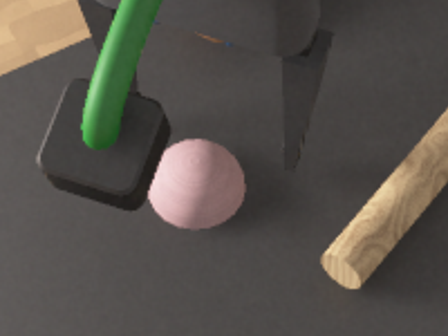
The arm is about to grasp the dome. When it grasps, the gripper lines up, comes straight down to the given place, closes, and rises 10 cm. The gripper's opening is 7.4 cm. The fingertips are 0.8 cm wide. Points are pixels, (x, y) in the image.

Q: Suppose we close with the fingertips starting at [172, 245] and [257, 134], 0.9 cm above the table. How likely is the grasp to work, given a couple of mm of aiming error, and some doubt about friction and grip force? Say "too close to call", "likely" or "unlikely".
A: too close to call
